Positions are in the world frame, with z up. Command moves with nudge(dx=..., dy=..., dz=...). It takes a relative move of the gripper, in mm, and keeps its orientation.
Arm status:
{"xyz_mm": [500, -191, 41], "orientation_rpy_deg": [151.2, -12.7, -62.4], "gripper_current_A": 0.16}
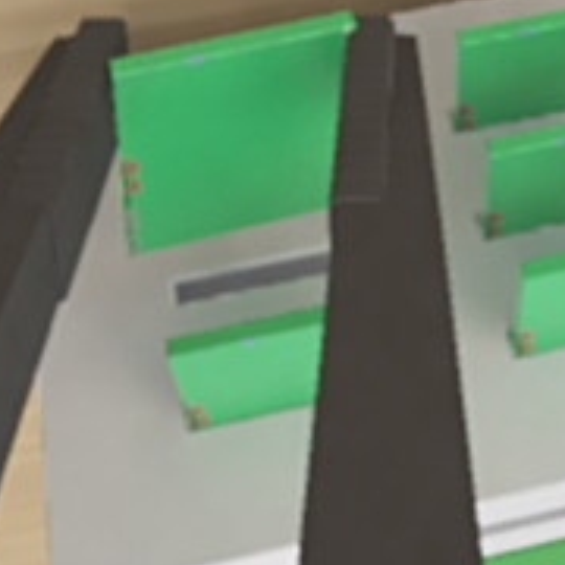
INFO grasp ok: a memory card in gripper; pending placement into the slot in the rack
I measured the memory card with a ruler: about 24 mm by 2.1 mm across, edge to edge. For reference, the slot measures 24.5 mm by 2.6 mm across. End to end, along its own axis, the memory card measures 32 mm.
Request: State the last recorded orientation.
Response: [151.2, -12.7, -62.4]
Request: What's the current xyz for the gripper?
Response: [500, -191, 41]
